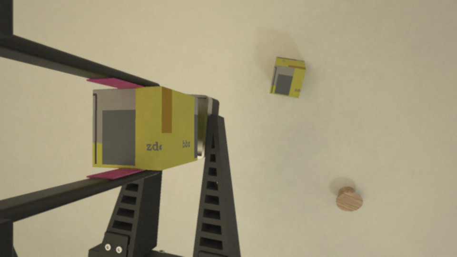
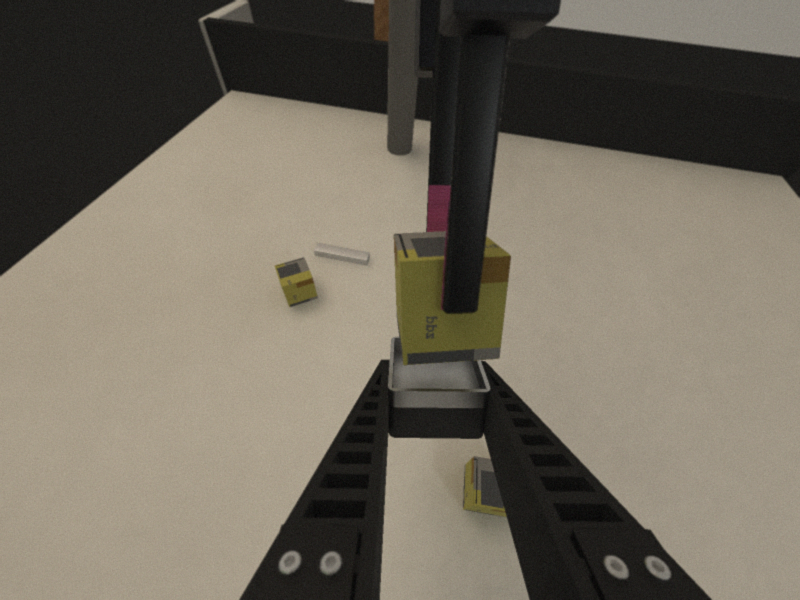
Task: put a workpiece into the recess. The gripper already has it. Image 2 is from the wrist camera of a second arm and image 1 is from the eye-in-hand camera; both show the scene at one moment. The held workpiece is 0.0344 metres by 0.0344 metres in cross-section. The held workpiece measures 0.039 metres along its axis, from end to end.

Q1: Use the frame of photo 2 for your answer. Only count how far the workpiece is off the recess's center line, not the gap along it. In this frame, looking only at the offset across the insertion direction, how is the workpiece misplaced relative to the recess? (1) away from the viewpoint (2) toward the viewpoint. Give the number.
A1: 2

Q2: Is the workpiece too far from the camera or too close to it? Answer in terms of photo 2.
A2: Too close to the camera, by 2.2 mm.

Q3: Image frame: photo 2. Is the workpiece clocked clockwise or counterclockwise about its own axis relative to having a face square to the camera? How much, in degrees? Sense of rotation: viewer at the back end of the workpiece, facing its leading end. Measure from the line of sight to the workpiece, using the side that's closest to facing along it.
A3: counterclockwise, 11.7°

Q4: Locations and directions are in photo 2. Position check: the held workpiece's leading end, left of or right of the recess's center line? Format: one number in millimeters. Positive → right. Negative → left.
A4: 2.3

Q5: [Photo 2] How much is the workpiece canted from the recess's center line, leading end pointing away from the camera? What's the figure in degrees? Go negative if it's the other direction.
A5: -0.1

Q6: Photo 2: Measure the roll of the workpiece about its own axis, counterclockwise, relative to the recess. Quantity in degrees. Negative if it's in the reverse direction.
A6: 4.8

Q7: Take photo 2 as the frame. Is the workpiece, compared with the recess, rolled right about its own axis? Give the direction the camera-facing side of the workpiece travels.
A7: yes

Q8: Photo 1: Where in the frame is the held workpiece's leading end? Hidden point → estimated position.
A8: [169, 129]

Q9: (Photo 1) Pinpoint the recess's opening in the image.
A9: [176, 124]

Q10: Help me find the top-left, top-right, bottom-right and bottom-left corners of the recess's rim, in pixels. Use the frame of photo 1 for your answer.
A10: [153, 94], [206, 97], [201, 156], [149, 150]

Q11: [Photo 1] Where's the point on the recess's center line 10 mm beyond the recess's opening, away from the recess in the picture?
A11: [169, 124]

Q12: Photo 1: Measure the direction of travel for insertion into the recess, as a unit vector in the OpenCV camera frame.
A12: [0.24, 0.00, 0.97]

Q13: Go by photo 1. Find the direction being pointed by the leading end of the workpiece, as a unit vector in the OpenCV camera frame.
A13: [0.27, 0.01, 0.96]

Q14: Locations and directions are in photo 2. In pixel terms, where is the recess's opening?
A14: [435, 360]

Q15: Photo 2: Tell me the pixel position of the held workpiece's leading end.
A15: [442, 337]

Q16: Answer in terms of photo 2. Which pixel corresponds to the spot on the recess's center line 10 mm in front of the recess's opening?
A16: [436, 340]

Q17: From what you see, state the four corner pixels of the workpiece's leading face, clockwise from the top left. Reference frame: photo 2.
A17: [398, 320], [472, 316], [497, 358], [404, 365]

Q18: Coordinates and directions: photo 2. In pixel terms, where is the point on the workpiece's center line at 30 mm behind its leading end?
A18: [444, 266]

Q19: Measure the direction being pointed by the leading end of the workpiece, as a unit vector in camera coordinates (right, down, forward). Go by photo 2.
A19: [0.03, 0.91, 0.42]

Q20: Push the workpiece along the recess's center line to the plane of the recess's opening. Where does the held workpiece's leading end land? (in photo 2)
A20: [440, 364]

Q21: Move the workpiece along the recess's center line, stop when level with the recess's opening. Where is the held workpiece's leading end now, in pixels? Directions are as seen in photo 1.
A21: [179, 128]

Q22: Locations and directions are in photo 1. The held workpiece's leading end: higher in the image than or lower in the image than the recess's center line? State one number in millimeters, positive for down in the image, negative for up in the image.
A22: 2.6
